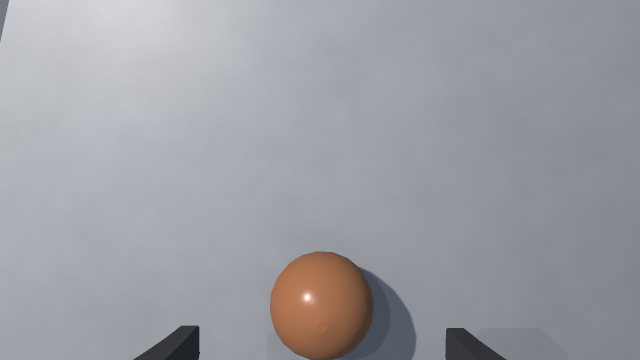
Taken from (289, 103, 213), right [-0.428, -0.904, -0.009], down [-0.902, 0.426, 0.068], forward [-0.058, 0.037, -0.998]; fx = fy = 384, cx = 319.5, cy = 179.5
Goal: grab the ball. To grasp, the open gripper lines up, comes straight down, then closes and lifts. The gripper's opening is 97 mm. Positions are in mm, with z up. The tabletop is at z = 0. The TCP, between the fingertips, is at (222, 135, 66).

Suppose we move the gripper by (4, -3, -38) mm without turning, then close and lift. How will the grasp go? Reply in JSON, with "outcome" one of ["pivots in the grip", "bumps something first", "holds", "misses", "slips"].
{"outcome": "holds"}
